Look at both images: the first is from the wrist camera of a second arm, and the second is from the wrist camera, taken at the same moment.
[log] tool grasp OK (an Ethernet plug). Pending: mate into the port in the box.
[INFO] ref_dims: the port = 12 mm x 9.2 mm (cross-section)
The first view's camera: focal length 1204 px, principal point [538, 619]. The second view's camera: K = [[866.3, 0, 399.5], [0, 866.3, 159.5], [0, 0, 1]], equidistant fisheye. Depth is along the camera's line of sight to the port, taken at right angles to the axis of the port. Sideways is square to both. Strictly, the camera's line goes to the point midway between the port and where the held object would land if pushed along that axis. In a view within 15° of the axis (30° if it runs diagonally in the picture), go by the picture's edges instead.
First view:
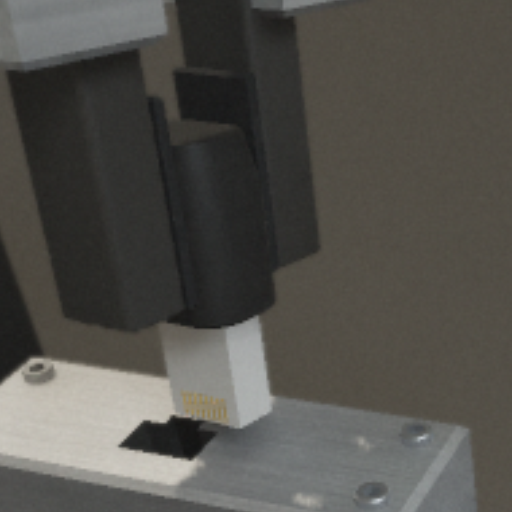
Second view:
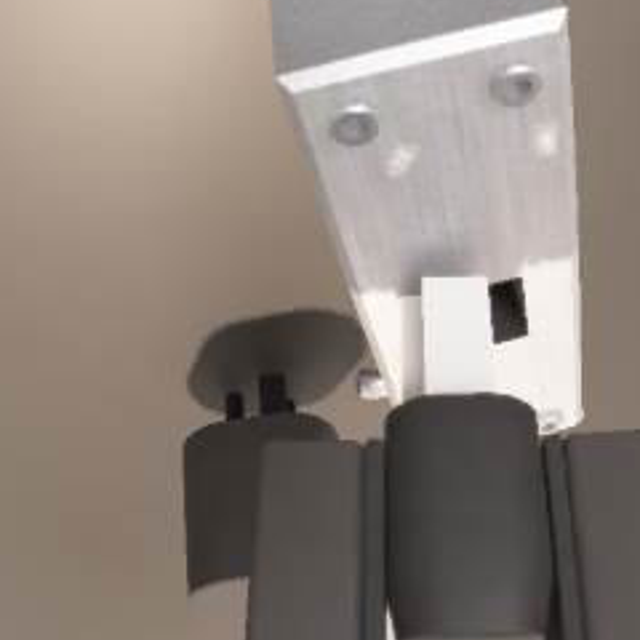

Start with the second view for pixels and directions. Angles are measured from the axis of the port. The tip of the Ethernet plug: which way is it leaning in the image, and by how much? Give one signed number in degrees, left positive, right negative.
-9°
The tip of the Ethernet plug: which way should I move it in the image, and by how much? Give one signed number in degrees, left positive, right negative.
9°
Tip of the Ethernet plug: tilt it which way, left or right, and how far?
9° to the left
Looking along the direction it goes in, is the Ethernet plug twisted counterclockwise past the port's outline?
No.
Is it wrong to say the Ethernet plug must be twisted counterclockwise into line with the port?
No
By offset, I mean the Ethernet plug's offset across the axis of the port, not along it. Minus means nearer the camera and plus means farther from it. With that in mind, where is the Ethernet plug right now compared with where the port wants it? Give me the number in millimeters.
-6.9 mm
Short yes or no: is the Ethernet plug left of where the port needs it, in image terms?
Yes
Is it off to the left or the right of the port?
left
